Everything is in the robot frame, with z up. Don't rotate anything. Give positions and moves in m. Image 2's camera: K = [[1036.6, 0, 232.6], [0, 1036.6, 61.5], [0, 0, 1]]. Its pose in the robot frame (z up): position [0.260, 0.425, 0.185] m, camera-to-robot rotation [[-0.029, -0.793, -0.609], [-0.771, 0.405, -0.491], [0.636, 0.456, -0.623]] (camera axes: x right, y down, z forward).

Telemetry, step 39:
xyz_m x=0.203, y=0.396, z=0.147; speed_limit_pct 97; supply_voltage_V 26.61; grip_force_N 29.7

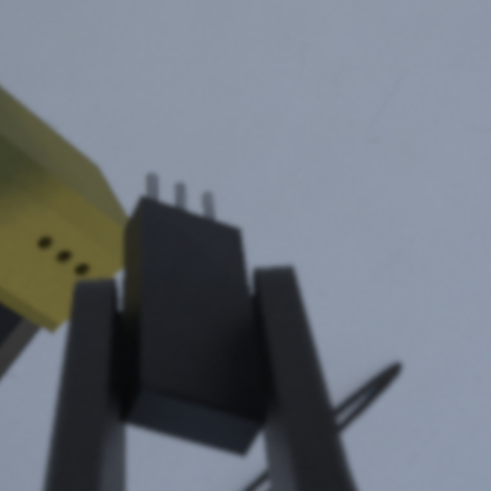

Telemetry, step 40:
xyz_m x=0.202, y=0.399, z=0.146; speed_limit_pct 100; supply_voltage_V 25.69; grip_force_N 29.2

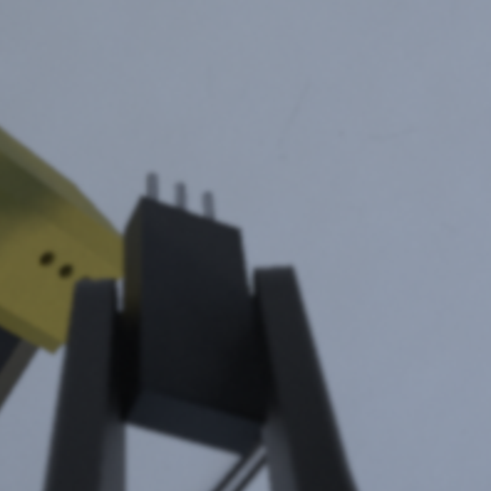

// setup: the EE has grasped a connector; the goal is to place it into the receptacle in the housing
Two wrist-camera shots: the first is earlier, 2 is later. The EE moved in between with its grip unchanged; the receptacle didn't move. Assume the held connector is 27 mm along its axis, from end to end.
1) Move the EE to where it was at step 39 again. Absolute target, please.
x=0.203, y=0.396, z=0.147
